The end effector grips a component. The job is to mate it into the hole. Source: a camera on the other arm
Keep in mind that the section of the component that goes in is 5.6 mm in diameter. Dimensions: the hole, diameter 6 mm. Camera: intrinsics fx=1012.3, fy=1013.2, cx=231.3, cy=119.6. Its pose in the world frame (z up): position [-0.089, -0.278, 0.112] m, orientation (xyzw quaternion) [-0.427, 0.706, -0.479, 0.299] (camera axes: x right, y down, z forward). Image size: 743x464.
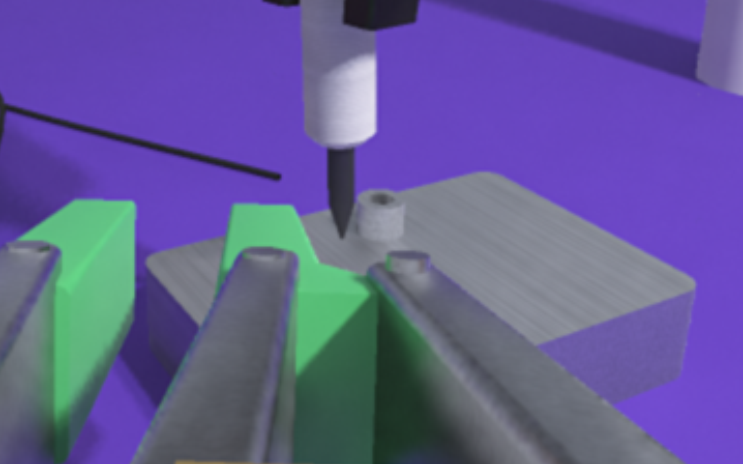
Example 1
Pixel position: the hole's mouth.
[381, 199]

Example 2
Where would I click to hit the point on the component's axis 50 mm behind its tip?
[338, 9]

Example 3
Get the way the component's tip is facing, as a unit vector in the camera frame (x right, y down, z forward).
[0.06, 0.92, 0.39]

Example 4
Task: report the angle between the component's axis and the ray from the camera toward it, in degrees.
60°

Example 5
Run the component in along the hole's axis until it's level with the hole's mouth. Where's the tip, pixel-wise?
[341, 249]

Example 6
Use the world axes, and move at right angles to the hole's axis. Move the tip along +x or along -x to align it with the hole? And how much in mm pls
+x, 16.2 mm

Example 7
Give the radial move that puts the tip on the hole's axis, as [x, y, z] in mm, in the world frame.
[16.2, -21.3, 0.0]

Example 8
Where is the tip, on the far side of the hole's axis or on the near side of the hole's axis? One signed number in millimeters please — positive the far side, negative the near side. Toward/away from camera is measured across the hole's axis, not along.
-25.5

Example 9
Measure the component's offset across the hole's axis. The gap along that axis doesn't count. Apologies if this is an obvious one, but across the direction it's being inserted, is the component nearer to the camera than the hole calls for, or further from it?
nearer

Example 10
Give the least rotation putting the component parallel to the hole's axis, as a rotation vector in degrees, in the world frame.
[3, 1, 0]

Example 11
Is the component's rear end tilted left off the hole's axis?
Yes

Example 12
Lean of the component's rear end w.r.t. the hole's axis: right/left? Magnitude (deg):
Left, 2°

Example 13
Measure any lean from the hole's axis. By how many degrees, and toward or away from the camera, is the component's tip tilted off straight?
2 degrees, away from the camera.

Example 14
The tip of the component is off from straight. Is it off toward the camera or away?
away

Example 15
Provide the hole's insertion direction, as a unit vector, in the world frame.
[0.00, 0.00, -1.00]

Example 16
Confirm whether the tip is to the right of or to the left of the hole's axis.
Left
